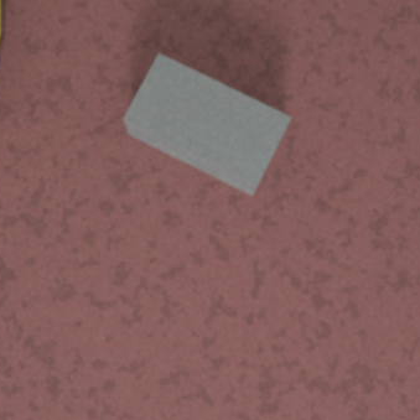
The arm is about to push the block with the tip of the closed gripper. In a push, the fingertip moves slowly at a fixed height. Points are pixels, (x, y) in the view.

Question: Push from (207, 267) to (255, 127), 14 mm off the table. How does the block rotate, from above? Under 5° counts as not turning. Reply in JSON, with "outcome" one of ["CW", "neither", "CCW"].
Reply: {"outcome": "CCW"}
